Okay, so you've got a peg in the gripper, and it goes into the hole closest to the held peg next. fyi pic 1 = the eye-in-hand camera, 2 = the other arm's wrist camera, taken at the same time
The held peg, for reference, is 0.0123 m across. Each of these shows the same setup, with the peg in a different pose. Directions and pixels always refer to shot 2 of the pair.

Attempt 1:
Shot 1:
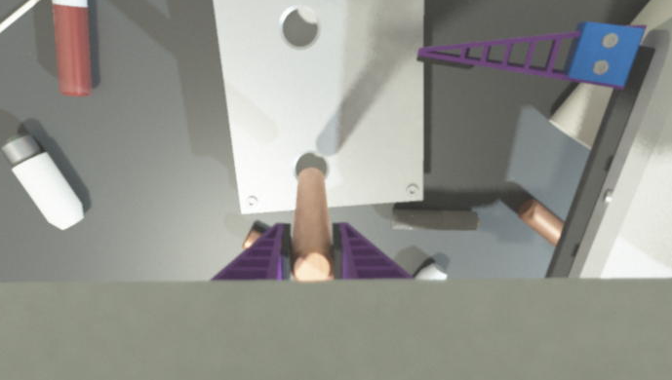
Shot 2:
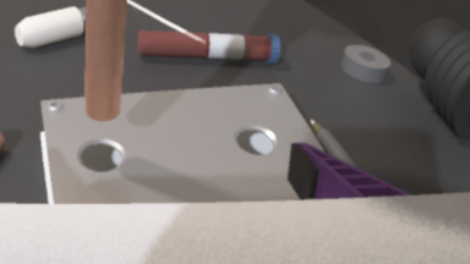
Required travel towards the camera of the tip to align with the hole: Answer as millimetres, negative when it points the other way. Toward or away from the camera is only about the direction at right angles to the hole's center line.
0.0
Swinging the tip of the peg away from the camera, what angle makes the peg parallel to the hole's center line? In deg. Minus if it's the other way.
0
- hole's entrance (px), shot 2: x=101, y=155
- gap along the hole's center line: 20.6 mm

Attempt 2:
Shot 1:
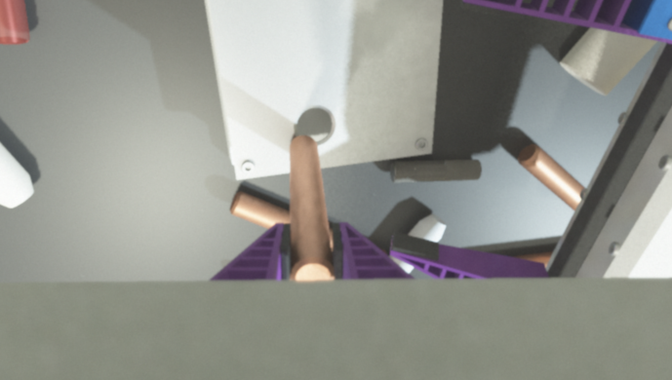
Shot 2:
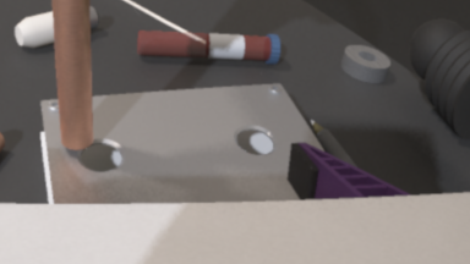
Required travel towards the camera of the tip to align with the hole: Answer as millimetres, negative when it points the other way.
+4.5
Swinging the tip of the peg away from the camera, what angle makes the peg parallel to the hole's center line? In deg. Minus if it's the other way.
+8
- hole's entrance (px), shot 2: x=101, y=155
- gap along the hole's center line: 1.9 mm

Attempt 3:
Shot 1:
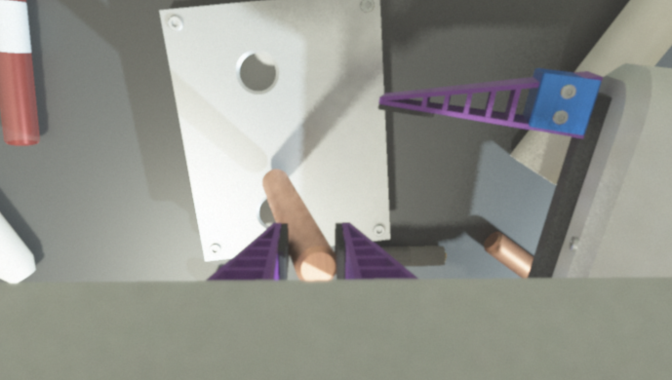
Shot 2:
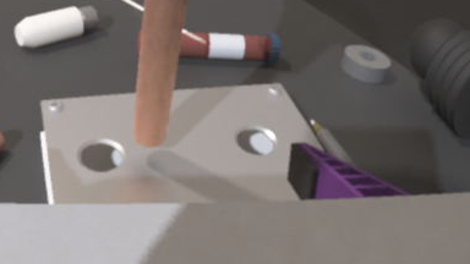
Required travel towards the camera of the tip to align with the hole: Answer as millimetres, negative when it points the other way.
+2.3
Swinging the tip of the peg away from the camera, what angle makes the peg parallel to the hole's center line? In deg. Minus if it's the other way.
-7
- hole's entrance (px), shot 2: x=101, y=155
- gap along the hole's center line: 8.8 mm

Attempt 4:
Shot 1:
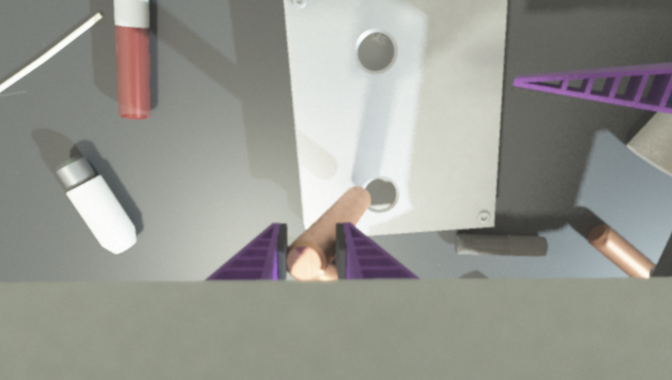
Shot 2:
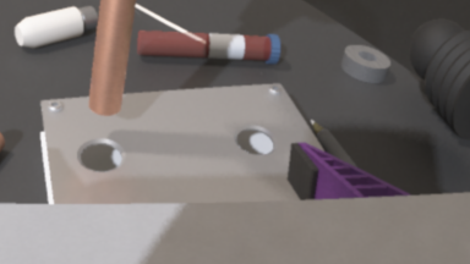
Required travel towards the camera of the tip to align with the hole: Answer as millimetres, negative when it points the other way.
+11.9
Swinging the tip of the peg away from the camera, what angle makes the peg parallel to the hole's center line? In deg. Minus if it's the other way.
+16
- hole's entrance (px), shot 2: x=101, y=155
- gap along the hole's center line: 11.9 mm

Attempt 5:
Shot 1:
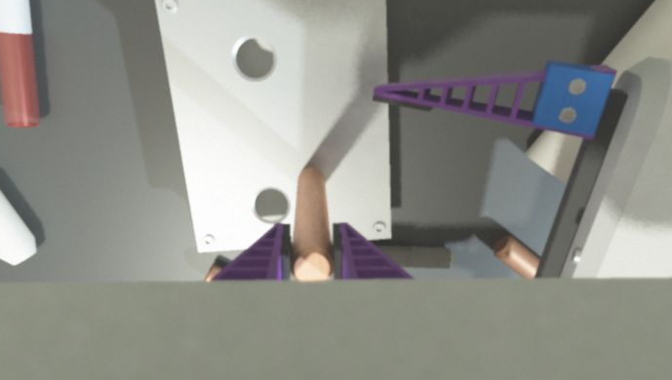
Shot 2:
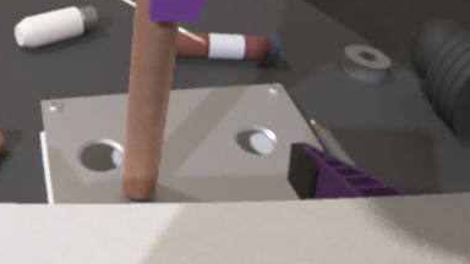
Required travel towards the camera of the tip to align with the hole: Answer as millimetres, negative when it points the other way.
-16.1
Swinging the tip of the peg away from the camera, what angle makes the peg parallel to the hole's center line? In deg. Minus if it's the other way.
0
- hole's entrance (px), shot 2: x=101, y=155
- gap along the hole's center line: 0.2 mm
